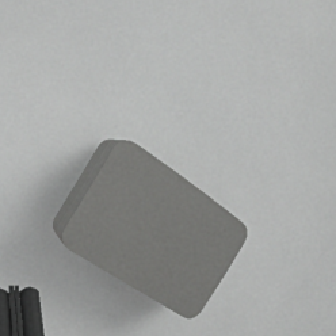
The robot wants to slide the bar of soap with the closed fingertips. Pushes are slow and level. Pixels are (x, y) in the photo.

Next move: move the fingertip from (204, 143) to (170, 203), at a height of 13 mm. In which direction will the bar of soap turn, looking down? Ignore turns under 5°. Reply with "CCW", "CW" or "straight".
straight

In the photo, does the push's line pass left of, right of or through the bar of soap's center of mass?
Through it

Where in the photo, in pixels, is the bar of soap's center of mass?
(153, 230)

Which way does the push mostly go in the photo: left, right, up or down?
down
